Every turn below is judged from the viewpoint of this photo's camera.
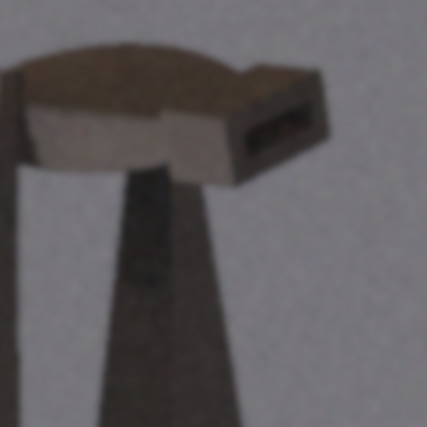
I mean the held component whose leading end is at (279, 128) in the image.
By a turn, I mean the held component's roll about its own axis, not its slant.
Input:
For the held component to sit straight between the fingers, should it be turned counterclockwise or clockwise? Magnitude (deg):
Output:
clockwise, 18 degrees
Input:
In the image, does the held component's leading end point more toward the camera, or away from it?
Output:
toward
